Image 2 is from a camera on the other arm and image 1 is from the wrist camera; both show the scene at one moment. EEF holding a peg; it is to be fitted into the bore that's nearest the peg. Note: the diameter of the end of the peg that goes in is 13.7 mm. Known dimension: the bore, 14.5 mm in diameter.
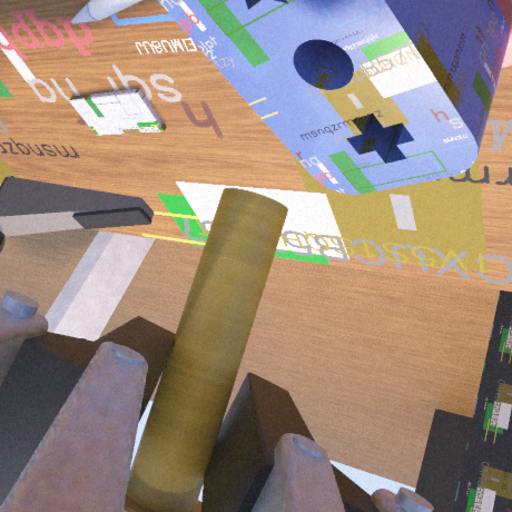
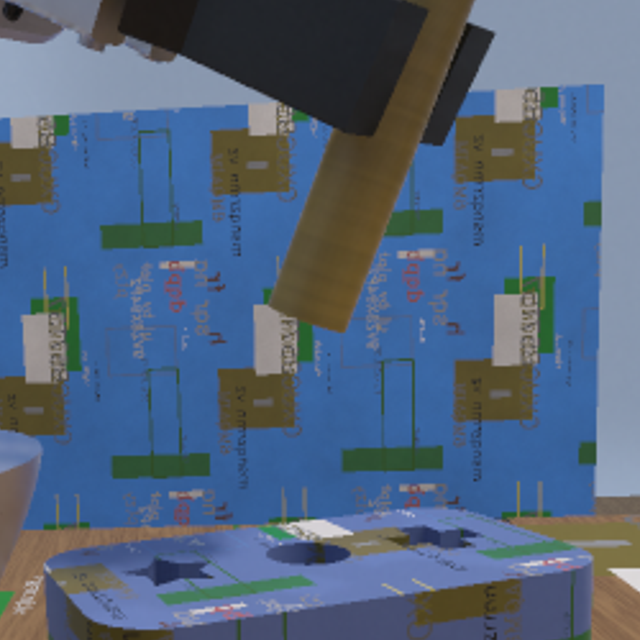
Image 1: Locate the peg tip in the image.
(255, 200)
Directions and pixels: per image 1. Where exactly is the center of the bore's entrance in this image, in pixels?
(322, 65)
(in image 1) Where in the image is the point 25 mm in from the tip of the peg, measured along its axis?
(216, 320)
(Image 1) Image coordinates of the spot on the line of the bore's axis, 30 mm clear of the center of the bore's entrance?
(276, 160)
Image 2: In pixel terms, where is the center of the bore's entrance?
(307, 553)
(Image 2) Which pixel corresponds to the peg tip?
(306, 318)
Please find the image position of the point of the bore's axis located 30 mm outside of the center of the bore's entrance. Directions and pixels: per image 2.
(304, 381)
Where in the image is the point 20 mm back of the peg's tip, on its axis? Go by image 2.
(350, 202)
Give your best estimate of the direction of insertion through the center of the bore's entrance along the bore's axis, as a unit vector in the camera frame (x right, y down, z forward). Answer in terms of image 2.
[0.04, 0.99, 0.15]
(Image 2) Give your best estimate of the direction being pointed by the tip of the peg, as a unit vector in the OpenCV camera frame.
[-0.31, 0.92, 0.25]
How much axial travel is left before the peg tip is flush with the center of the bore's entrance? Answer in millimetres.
41 mm
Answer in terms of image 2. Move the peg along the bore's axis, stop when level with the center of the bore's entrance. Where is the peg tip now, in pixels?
(310, 554)
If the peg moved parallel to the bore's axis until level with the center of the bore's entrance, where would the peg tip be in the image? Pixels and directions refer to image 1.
(320, 67)
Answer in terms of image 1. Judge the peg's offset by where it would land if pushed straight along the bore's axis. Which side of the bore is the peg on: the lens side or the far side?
the far side
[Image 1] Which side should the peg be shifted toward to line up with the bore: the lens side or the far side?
the lens side
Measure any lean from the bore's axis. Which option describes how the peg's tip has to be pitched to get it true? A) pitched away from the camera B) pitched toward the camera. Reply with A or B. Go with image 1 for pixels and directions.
A
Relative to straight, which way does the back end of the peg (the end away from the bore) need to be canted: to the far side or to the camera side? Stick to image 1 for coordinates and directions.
Camera side
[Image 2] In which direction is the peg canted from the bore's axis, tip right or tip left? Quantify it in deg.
21.7° left
